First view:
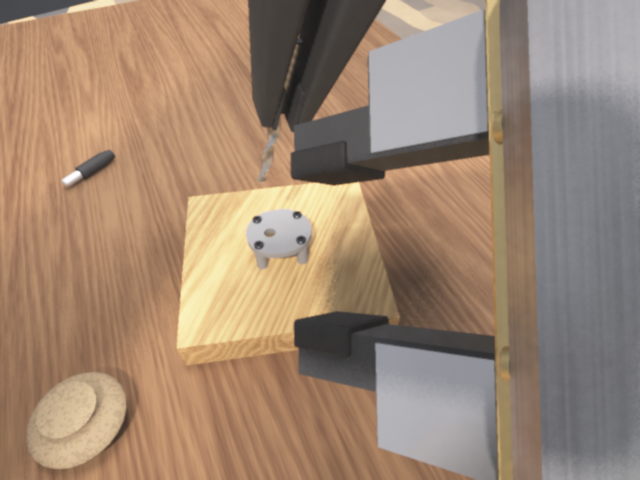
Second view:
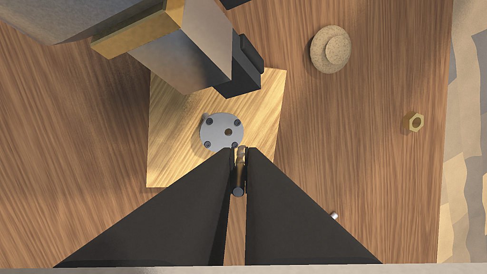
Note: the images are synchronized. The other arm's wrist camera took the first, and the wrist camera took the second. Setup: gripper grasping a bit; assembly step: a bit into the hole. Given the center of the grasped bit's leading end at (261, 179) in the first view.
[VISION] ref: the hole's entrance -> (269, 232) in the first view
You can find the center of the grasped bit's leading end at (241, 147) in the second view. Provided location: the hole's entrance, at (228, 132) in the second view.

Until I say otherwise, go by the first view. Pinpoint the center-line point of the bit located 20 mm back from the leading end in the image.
(271, 137)

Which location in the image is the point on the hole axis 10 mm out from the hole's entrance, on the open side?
(267, 217)

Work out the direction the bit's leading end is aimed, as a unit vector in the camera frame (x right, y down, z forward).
[-0.28, 0.68, 0.68]

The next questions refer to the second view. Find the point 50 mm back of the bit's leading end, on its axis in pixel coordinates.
(238, 185)

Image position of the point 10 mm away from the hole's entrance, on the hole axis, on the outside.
(232, 136)

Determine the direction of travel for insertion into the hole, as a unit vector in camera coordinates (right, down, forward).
[-0.31, -0.27, 0.91]

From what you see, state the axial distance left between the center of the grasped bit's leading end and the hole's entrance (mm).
31 mm

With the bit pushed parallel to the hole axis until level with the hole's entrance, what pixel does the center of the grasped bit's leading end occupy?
(228, 132)

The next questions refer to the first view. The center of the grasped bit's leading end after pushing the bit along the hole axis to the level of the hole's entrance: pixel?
(269, 232)

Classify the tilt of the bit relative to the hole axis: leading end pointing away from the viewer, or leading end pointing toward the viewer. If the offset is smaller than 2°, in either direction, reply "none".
none

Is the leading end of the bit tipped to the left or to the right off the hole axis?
left

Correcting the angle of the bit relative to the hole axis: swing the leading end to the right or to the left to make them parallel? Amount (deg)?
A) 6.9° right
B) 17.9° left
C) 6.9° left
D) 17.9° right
D

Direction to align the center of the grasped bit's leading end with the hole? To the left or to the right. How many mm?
0 mm
